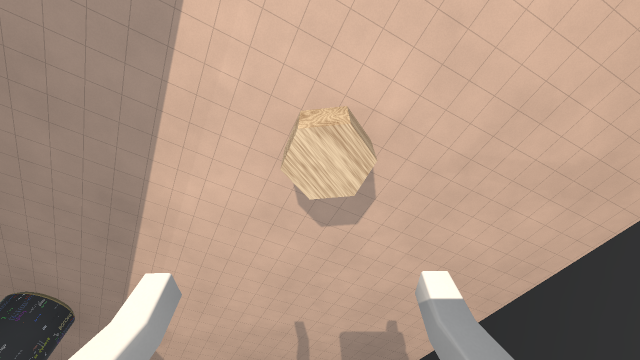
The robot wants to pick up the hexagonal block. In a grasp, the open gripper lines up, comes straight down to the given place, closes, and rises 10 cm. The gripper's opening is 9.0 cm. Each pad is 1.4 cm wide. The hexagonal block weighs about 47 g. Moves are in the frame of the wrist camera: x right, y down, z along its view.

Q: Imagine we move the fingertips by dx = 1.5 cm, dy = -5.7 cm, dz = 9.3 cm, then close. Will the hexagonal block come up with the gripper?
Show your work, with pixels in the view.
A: Open fingertips: [265, 155] and [394, 153]
Their height above the table: 1.5 cm
Way in: clear.
The fingers overlap it by 1.4 cm from their tips.
Width at the pads: 6.3 cm
Once gripped, the pads press on it head-on.
Weight: about 47 g
Center of mass: [327, 154], 0.0 cm horizontally from the middle of where it's gripped
The pads can hold that.
Answer: Yes

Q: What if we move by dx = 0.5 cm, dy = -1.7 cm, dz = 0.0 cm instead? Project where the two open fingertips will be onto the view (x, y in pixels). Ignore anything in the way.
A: [190, 238] and [431, 236]

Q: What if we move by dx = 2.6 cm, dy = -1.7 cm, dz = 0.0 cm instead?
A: [247, 239] and [488, 237]

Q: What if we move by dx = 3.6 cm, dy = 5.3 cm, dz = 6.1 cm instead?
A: [290, 336] and [443, 335]

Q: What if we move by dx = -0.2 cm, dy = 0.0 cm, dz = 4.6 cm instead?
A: [215, 253] and [383, 251]

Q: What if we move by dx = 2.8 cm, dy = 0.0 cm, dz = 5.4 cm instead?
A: [275, 249] and [434, 248]

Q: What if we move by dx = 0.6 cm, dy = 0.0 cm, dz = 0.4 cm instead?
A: [196, 281] and [428, 279]

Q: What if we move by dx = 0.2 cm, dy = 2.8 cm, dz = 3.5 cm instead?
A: [217, 314] and [398, 313]
